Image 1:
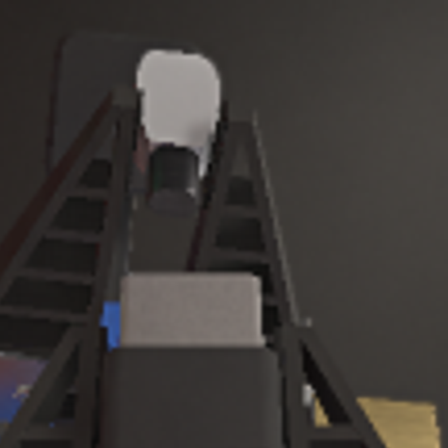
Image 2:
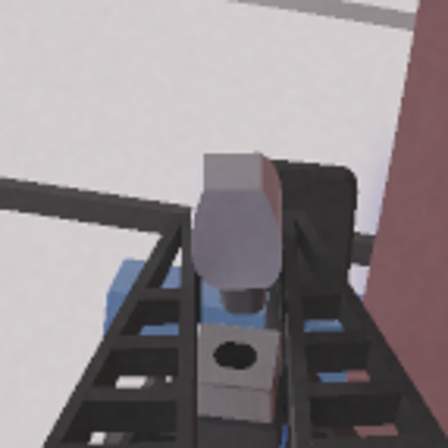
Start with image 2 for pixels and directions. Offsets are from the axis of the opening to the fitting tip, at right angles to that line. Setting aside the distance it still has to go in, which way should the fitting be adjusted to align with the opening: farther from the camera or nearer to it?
Farther

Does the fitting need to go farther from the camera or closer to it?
Farther from the camera, by 3.5 mm.

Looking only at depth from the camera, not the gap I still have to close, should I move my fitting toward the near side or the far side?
Toward the far side.

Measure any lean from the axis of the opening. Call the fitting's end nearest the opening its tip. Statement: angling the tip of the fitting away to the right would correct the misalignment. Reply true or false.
false

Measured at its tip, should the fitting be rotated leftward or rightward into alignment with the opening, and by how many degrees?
Leftward, 1.6°

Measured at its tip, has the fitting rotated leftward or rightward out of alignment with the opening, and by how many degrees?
Rightward, 1.6°

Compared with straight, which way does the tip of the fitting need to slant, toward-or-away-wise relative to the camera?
Toward the camera

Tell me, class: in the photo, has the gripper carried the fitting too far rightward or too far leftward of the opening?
It has carried it too far rightward.

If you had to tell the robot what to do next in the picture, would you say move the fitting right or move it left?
I'd say move it left.
